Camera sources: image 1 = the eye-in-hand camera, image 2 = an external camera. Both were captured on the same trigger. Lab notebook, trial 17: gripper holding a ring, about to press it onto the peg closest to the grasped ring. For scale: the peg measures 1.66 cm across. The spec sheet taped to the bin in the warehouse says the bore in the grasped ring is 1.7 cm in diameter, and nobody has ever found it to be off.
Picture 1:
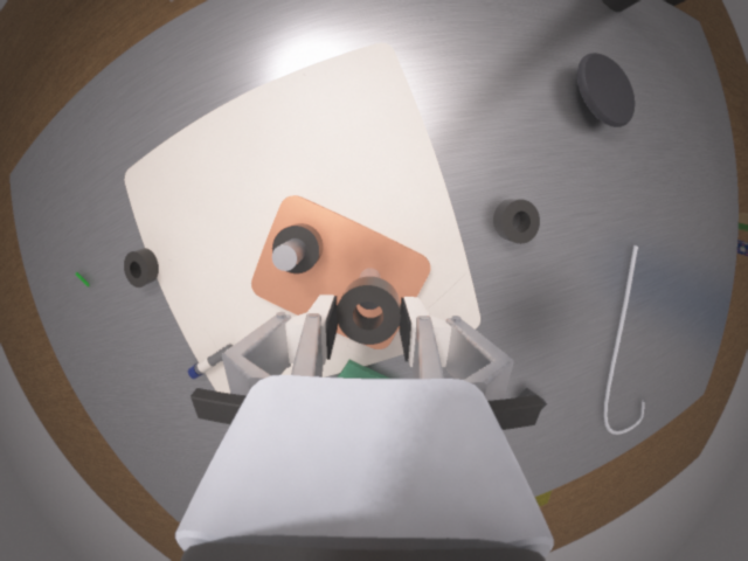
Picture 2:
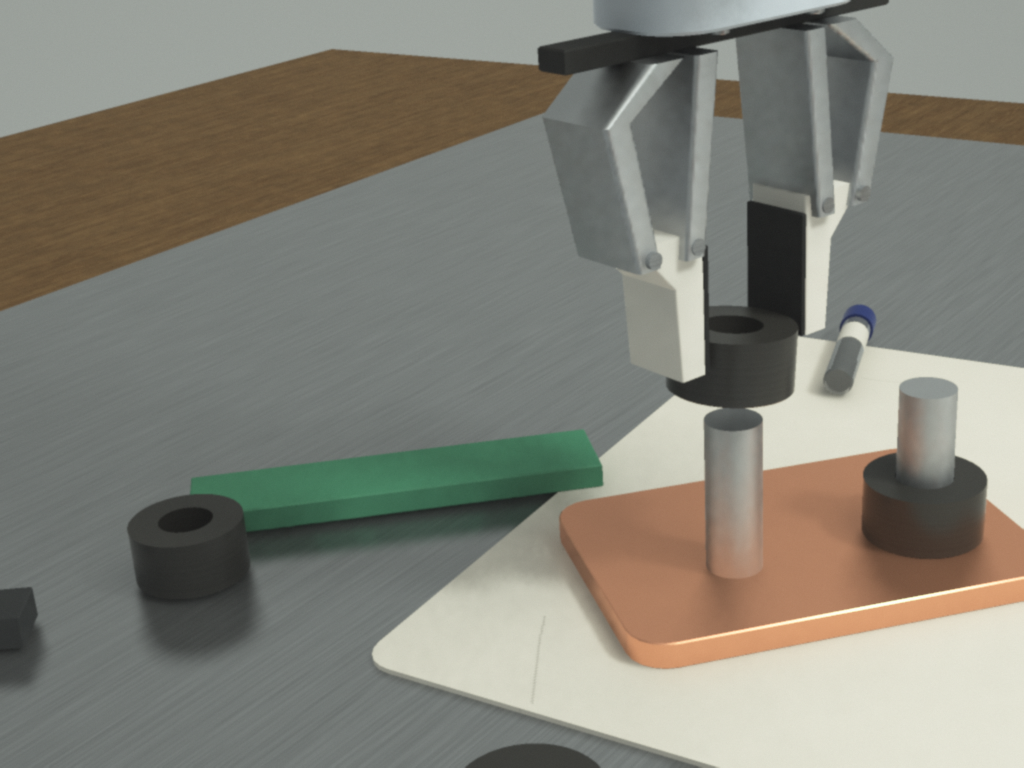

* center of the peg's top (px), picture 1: x=369, y=297
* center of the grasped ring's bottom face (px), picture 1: x=370, y=304
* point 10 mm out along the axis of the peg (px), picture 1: x=369, y=303
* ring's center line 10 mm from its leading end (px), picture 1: x=369, y=310
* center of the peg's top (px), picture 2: x=733, y=419
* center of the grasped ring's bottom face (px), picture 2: x=729, y=386
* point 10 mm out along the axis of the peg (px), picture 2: x=732, y=386
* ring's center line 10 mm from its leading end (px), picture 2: x=731, y=352
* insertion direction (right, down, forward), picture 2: [0.06, 0.92, 0.38]
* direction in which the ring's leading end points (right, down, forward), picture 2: [0.00, 0.94, 0.34]
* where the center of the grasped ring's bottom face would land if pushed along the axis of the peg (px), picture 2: x=730, y=418
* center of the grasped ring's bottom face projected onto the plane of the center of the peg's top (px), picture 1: x=370, y=299

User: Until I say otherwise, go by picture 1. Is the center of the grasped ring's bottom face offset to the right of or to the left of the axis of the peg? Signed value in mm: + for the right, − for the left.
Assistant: 0.4

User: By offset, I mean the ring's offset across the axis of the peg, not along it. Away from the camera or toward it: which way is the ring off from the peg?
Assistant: away

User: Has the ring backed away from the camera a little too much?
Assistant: Yes

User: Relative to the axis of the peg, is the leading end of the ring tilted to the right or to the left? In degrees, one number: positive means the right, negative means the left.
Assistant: 4

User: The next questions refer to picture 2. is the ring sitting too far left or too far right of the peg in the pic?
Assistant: too far left

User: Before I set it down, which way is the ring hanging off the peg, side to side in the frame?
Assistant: Left

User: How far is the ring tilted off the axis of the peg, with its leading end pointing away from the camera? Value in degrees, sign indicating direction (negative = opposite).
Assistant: -3

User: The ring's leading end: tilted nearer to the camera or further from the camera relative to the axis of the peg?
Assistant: nearer

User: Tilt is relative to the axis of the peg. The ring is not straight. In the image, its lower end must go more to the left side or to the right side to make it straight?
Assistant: right

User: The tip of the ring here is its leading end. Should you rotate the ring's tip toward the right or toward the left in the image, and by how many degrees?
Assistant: Toward the right, 3°
